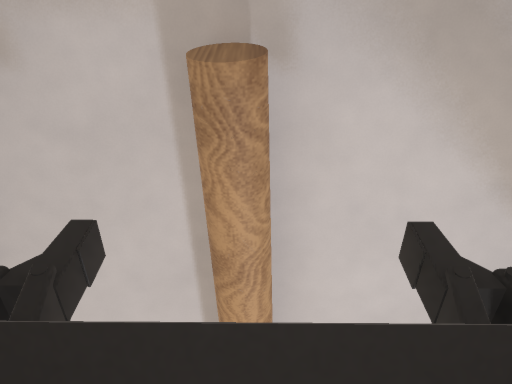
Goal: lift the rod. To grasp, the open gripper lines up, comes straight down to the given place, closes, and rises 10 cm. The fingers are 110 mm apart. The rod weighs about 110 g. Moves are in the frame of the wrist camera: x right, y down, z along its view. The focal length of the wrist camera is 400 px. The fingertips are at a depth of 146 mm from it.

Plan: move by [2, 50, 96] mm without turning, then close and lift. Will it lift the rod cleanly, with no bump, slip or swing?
Yes.

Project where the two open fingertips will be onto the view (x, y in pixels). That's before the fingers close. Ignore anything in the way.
[166, 301] and [347, 302]

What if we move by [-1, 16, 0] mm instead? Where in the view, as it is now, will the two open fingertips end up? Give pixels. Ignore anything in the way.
[99, 280] and [400, 282]

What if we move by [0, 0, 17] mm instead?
[117, 233] and [387, 234]
